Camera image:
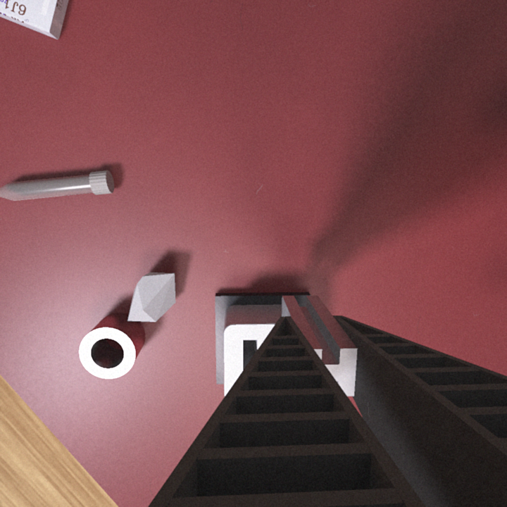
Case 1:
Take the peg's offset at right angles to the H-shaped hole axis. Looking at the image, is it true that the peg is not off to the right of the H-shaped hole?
No
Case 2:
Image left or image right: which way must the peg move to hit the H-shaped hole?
Image left
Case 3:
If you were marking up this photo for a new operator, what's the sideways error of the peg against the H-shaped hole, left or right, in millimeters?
Right, 22 mm
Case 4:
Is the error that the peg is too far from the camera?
No
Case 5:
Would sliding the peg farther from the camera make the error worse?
No
